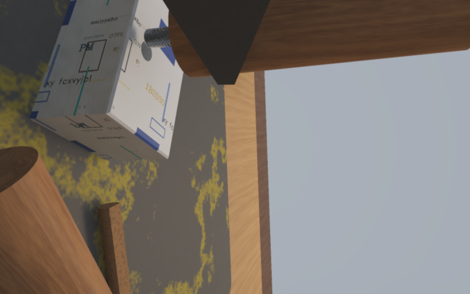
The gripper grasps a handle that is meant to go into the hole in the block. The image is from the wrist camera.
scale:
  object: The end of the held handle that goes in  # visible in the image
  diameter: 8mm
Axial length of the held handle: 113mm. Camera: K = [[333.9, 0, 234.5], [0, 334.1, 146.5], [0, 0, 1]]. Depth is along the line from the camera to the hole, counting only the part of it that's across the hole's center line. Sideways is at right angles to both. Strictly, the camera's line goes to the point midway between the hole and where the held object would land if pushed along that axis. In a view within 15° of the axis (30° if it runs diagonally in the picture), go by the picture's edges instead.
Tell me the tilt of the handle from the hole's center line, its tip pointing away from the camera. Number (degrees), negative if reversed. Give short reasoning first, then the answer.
If it were straight, the handle would be seen about 60° from end-on
It's seen about 56° from end-on
Its tail end leans 60 - 56 = 4° towards the camera, so its tip points away from the camera
Final answer: 4

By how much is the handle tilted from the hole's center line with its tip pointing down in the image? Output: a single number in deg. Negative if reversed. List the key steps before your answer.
Tip at (149, 38)
50 mm back along its center line: (265, 26)
If it were straight, that would be at (267, 21)
The difference has a component of 4.4 px down in the image
At about 2.89 px/mm, that's 4.4 / 2.89 = 1.5 mm
Its tail end leans asin(1.5 / 50) = 2° that way, so its tip points up in the image
Final answer: -2

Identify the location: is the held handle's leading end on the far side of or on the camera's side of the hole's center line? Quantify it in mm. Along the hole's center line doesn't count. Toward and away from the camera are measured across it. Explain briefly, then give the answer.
Tip at (149, 38), hole at (146, 51)
Gap along the axis ≈ 4.7 mm
Pushed straight in, it lands at (139, 40)
Its miss has a component of 5.1 px towards the camera
Scale that way ≈ 1.23 px/mm
Offset = 5.1 / 1.23 = 4.1 mm
Final answer: 4.1 mm to the camera's side
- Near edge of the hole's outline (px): (141, 52)
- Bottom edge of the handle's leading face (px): (150, 48)
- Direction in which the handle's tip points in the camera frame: [-0.94, -0.02, 0.35]
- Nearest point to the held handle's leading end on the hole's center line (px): (156, 49)
